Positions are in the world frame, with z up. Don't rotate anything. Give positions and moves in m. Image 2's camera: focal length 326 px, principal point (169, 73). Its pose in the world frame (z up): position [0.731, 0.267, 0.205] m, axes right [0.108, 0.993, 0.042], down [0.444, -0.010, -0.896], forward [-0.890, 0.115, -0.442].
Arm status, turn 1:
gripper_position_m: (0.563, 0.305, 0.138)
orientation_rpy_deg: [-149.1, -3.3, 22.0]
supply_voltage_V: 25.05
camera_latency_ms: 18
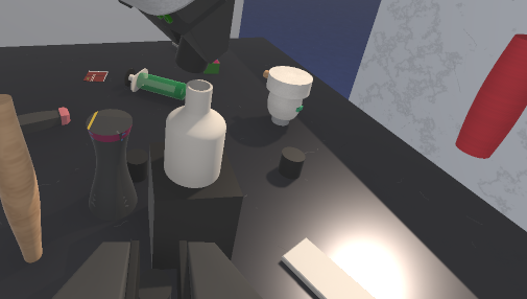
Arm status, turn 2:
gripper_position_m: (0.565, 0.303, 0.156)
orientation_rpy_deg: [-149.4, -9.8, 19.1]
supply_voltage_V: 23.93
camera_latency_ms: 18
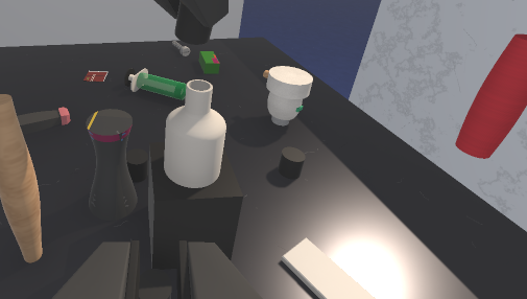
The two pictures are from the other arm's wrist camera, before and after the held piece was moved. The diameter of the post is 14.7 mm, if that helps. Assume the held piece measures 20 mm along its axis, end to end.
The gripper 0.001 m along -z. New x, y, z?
(0.565, 0.303, 0.155)

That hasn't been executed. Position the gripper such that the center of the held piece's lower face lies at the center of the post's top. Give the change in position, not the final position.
(0.012, 0.004, -0.025)

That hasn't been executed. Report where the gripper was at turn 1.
(0.563, 0.305, 0.138)
